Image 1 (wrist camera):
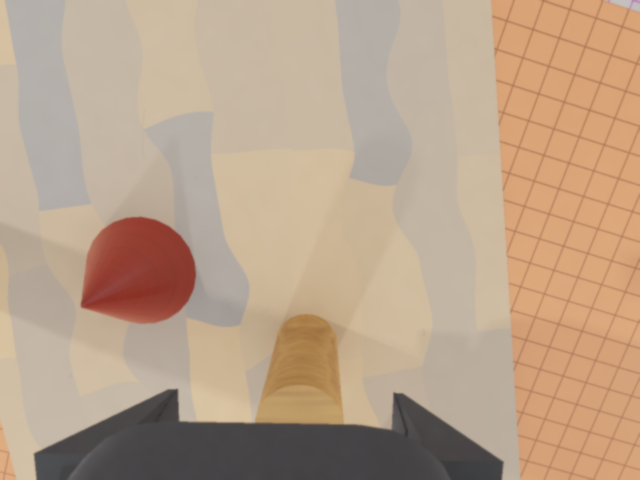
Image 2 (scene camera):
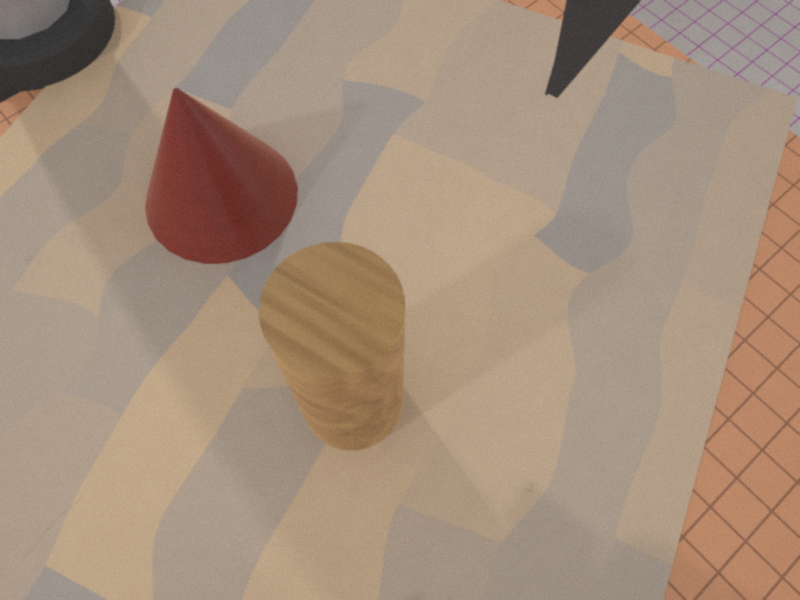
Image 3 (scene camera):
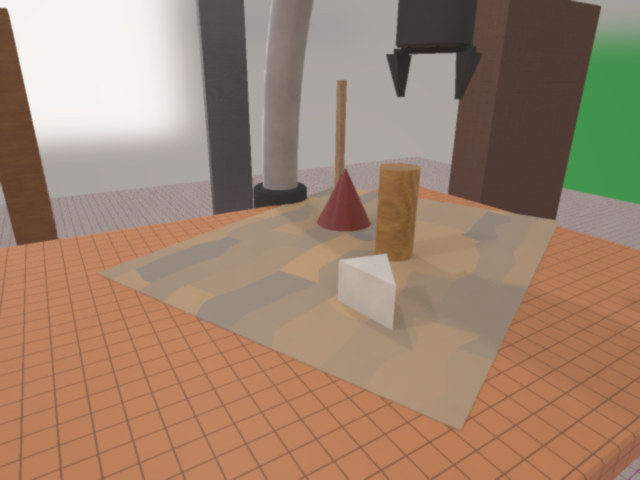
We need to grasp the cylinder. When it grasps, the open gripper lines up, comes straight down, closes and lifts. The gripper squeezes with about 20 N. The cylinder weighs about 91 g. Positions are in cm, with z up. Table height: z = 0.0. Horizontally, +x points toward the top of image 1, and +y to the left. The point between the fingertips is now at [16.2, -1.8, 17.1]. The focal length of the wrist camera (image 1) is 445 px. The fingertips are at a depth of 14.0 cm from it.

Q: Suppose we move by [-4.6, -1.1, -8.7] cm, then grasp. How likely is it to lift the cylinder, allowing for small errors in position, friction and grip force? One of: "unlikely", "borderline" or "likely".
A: borderline

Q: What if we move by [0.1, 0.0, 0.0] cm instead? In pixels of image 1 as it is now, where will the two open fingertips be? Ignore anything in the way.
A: [178, 402] and [392, 406]

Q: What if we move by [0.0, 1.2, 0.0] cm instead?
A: [139, 406] and [352, 410]
